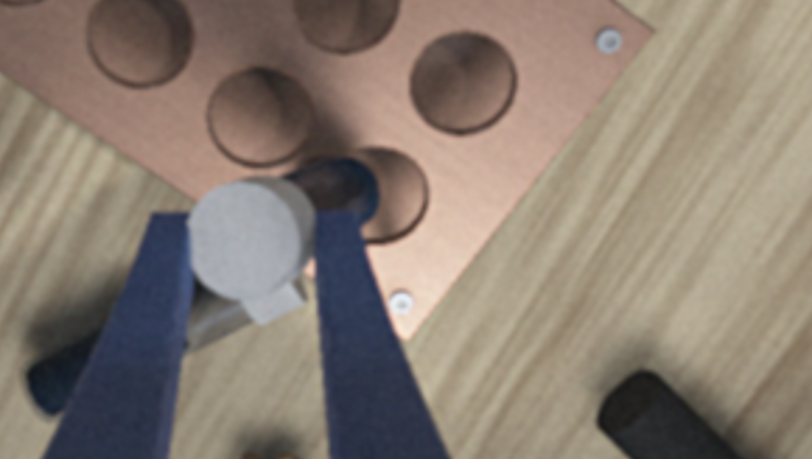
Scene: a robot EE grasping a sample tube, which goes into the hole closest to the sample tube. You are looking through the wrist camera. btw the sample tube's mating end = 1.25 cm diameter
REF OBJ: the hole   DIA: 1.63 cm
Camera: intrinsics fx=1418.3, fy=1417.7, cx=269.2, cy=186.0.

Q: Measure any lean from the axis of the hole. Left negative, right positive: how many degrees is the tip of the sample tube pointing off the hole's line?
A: 14°

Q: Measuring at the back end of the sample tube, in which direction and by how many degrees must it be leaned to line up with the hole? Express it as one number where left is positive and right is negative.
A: -14°

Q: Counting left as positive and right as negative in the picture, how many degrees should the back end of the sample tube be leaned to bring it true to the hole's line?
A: -14°

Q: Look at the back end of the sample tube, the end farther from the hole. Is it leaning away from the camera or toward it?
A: Toward it

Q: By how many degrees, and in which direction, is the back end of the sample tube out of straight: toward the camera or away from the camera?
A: 15°, toward the camera

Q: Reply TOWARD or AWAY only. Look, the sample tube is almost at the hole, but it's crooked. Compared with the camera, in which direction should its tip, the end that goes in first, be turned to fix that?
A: TOWARD

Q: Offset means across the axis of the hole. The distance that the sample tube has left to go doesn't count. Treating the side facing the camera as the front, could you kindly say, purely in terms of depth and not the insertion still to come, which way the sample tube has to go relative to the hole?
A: Toward the back

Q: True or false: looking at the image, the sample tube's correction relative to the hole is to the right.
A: True
